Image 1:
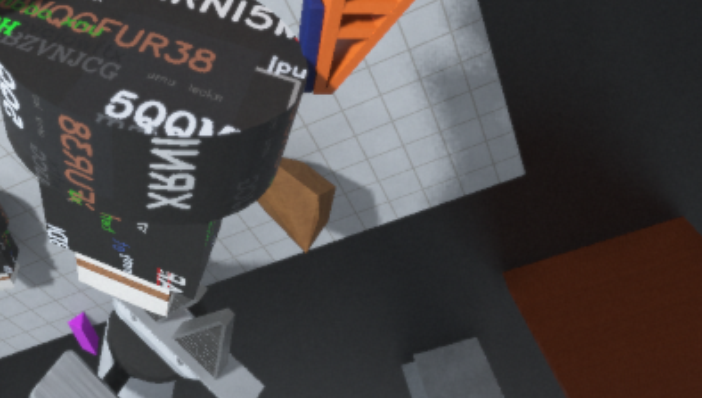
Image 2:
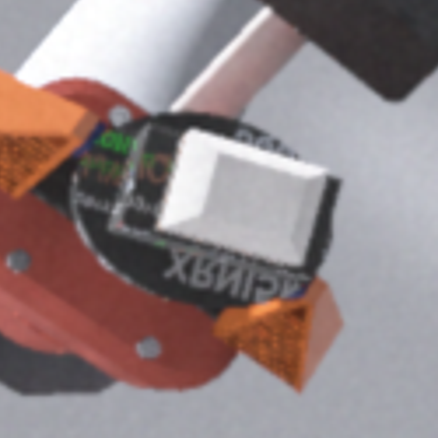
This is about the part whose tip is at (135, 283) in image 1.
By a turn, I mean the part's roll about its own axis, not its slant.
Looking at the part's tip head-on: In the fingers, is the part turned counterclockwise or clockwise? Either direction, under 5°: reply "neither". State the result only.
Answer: Counterclockwise
